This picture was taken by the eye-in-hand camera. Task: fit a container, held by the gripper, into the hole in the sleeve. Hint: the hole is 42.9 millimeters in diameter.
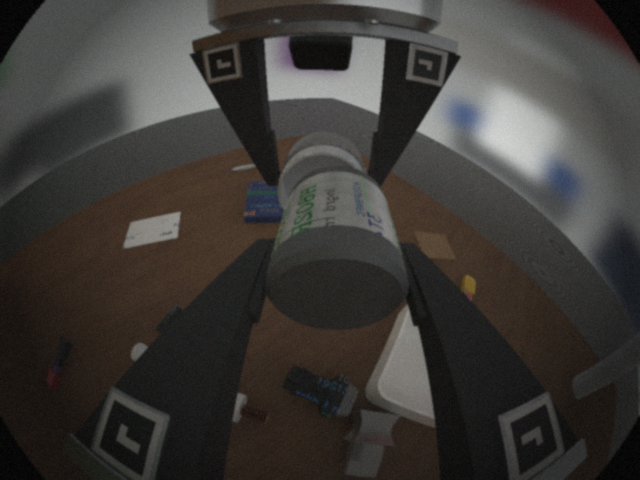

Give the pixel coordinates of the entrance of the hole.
(322, 195)
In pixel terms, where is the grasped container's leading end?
(336, 208)
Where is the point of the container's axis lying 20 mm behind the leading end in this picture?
(337, 242)
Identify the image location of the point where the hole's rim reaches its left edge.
(280, 195)
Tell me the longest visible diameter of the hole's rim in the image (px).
84
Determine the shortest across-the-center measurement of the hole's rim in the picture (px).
73
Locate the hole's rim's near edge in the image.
(322, 155)
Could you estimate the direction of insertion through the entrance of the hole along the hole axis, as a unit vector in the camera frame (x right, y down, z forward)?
[0.04, -0.65, 0.76]
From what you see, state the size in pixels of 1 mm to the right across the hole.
2.0
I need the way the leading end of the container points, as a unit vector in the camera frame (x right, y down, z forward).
[0.05, -0.68, 0.73]
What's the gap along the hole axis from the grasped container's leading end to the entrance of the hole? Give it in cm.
2.1 cm
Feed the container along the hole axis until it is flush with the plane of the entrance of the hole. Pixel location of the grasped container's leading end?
(335, 185)
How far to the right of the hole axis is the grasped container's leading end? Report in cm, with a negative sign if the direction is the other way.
0.7
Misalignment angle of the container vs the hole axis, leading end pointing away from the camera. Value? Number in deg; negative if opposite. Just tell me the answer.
-3
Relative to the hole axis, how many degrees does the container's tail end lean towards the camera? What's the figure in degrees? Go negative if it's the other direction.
-3
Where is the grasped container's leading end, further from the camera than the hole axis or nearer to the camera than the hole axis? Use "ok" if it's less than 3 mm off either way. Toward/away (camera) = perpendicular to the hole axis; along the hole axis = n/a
Nearer
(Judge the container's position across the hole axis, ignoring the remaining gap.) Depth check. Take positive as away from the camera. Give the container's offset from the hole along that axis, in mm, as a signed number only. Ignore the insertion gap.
-5
